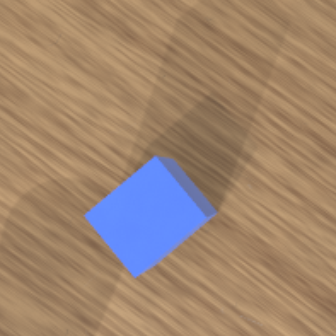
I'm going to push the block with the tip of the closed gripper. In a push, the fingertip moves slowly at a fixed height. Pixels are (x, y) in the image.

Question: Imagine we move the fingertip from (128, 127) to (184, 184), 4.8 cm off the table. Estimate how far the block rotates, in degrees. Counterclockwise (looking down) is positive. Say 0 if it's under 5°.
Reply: -41
